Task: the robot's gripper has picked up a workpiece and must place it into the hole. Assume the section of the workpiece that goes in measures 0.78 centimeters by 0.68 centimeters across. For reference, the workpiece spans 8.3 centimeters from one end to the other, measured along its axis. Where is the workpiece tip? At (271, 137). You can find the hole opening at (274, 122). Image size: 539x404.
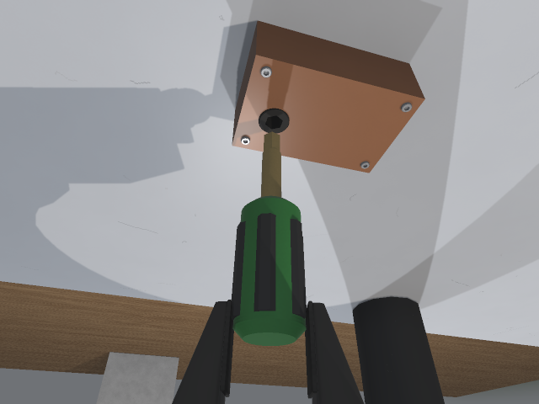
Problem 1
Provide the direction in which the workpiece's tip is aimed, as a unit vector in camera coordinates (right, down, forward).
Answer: [0.01, -0.82, 0.58]
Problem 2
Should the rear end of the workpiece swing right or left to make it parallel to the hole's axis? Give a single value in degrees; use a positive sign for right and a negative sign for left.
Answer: 0.9
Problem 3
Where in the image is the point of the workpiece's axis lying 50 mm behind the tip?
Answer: (270, 239)
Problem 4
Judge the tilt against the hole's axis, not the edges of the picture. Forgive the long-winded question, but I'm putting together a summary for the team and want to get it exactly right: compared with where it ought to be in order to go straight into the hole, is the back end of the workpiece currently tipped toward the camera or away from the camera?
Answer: Away
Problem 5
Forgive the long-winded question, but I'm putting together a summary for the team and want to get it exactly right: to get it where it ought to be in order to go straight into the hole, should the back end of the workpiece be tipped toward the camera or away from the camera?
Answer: Toward
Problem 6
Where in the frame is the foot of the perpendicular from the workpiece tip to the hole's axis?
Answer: (274, 135)
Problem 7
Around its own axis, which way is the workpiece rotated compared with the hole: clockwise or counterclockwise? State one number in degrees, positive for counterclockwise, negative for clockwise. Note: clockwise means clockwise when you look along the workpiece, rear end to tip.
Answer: 15.4
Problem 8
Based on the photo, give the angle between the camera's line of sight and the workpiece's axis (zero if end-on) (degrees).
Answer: 44.4°
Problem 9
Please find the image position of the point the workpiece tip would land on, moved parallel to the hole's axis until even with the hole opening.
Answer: (271, 124)
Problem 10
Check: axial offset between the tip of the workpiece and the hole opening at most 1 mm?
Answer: no
